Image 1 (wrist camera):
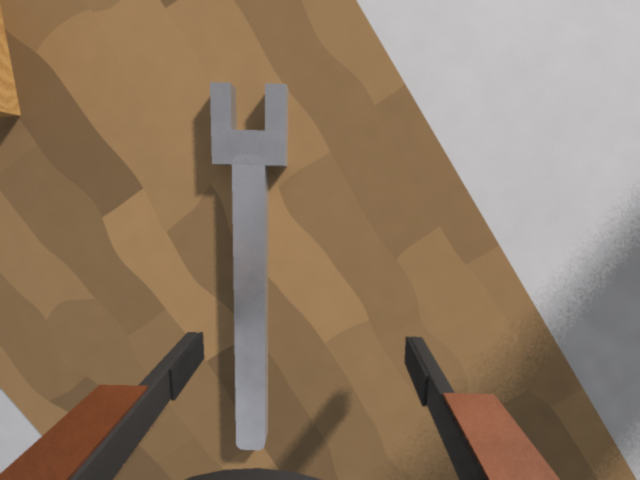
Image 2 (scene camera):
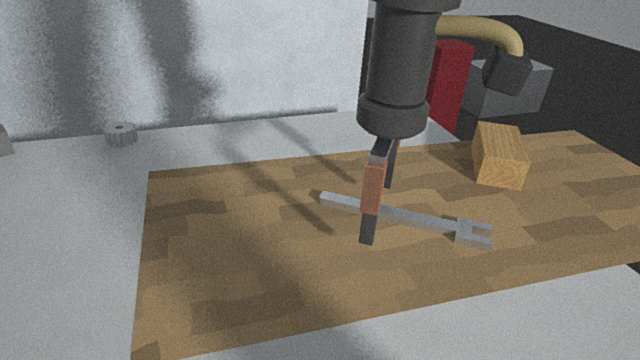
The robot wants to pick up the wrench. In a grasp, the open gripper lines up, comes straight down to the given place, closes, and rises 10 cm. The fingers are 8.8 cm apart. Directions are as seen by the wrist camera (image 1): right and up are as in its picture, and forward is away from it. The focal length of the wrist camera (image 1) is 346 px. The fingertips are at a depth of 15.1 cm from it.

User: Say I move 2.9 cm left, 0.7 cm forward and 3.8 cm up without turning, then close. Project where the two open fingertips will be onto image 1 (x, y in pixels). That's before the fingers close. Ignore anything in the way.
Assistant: (144, 257) and (336, 260)

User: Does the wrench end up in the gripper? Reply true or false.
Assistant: false

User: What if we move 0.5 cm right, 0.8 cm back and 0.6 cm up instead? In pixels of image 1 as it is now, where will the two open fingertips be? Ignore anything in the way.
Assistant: (209, 337) and (421, 341)

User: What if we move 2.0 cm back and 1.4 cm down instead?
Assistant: (187, 397) and (417, 403)
